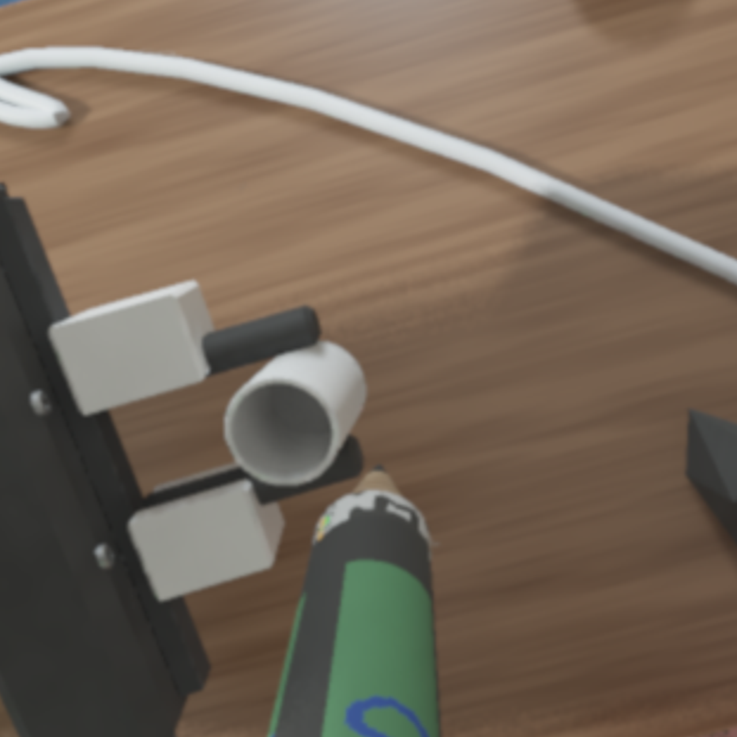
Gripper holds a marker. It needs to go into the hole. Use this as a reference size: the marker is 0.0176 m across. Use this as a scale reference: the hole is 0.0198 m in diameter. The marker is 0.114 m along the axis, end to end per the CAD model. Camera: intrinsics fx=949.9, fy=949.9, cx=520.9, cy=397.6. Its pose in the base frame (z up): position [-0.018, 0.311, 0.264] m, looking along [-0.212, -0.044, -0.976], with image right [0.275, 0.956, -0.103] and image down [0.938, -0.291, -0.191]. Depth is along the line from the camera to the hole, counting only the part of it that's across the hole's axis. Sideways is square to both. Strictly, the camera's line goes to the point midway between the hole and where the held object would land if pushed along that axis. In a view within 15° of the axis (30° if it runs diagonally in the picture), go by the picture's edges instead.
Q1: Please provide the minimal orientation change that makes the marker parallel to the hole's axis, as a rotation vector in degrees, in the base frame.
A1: [6, -2, -3]

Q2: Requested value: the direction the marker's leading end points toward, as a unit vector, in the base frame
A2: [-0.48, -0.08, -0.87]

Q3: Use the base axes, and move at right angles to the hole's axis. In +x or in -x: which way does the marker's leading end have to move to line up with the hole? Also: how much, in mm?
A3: 9.4 mm -x

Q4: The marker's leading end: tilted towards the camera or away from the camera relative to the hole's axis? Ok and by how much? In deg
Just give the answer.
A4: 3.6° away

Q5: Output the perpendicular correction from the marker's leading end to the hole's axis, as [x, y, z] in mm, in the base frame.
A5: [-9.4, -17.7, 4.1]

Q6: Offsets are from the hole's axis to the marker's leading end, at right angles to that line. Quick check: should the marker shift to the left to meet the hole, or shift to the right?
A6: It should shift to the left.

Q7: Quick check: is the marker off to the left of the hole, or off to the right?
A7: It's off to the right.

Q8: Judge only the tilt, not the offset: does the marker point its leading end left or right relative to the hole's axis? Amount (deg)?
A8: 5.5° left

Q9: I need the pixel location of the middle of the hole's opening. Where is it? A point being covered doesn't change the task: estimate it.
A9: (281, 431)

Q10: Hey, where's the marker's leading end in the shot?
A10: (378, 468)

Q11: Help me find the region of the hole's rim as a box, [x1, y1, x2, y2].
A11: [231, 383, 332, 479]

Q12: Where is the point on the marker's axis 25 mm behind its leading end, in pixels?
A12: (374, 519)

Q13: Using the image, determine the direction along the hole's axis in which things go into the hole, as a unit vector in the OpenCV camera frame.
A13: [0.00, -0.26, 0.96]

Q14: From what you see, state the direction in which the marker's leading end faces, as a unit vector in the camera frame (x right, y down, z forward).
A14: [-0.12, -0.26, 0.96]

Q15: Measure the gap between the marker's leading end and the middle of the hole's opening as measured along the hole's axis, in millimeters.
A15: 8.4

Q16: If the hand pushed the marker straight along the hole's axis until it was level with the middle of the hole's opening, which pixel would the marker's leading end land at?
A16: (384, 454)

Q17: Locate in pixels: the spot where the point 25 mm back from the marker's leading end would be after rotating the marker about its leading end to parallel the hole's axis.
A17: (356, 520)

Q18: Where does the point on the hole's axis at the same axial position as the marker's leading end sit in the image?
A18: (271, 445)

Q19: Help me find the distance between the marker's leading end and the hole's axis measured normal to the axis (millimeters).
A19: 20.5
